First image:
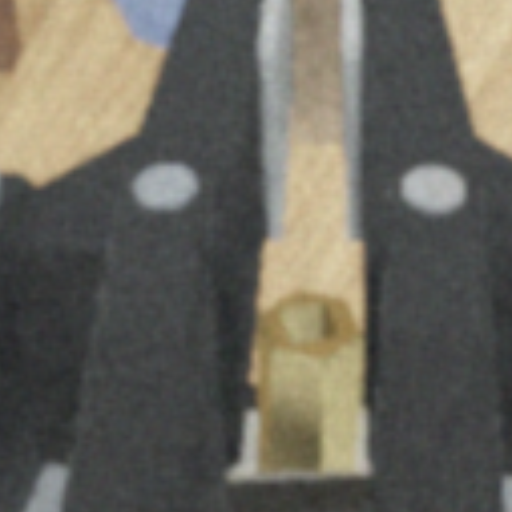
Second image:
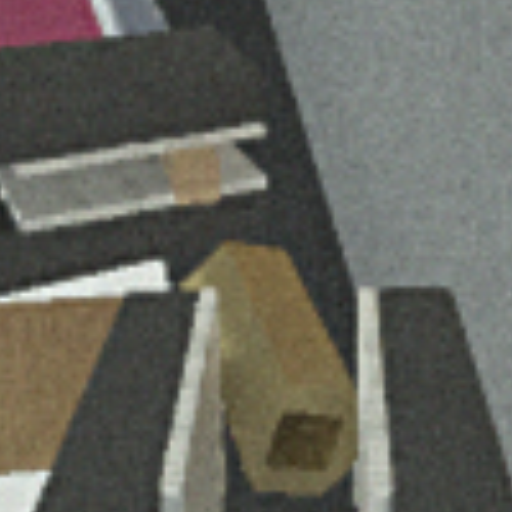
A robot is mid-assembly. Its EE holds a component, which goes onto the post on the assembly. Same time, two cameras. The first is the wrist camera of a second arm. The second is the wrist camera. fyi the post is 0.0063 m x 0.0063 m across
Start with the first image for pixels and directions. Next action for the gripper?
Swing the component's tail end 3° to the right, pivoting on its leading end. Twist it 17° anticlockwise, as seen from its tail end. Move the component 1.7 mm to the right. Then slide it straight on.
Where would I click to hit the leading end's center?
(310, 322)
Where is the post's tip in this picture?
(319, 131)
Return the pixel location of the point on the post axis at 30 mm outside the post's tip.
(322, 328)
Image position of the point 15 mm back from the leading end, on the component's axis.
(307, 411)
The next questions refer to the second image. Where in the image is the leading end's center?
(239, 291)
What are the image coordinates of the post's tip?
(197, 181)
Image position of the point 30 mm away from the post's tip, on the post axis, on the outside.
(239, 282)
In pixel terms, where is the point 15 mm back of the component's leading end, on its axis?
(269, 360)
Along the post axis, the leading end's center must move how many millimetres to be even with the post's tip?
29.2 mm
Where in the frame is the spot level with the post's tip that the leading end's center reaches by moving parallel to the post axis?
(199, 192)
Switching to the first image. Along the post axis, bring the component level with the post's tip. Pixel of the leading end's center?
(306, 131)
